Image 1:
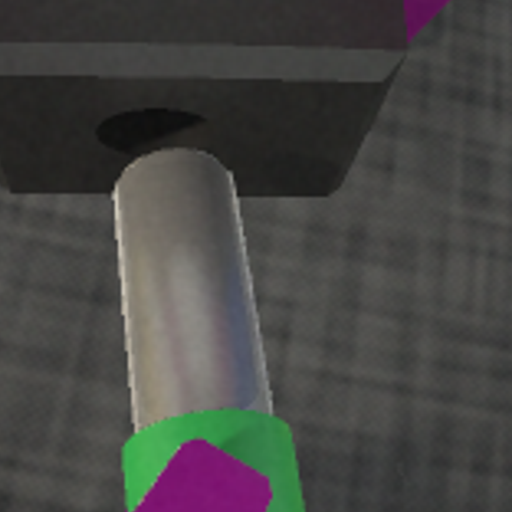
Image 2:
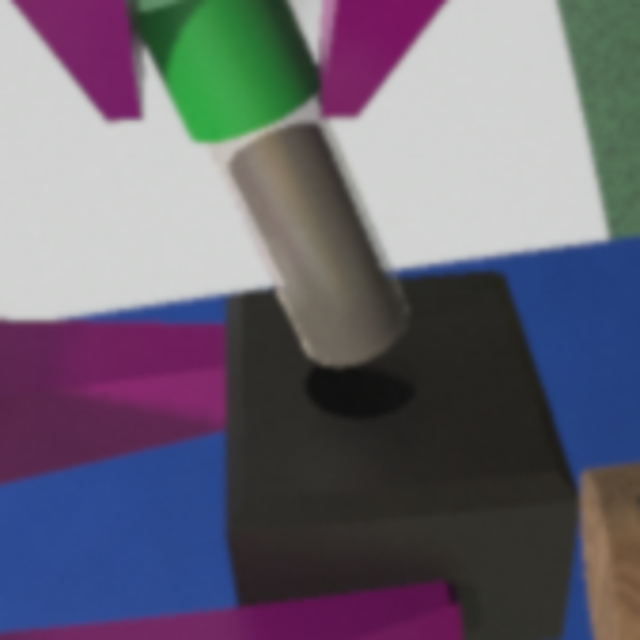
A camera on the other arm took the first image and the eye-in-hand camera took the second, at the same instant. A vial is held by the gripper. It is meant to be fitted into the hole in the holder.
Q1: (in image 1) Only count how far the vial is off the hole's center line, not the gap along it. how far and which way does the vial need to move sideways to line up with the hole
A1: 1.5 mm left
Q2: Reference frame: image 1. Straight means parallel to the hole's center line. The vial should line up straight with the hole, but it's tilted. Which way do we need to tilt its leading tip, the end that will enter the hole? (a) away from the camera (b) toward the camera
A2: b
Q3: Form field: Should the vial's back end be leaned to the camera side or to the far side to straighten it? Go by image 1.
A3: The back end should be leaned 17.9° to the far side.
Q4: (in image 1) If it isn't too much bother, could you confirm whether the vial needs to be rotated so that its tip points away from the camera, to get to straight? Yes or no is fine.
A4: No
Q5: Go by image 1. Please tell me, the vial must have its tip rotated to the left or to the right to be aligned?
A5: To the right.
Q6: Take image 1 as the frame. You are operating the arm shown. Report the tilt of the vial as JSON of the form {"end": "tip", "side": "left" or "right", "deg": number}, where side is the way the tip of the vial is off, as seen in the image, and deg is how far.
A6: {"end": "tip", "side": "left", "deg": 5.9}
